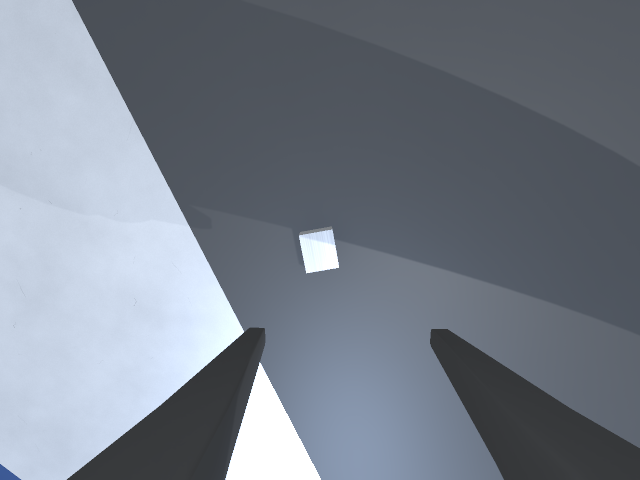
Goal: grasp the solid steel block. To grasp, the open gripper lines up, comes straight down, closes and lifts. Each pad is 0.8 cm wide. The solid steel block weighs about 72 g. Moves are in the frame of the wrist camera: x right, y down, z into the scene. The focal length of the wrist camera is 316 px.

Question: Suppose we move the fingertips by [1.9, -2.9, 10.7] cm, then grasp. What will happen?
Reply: A finger hits the solid steel block on the way in.
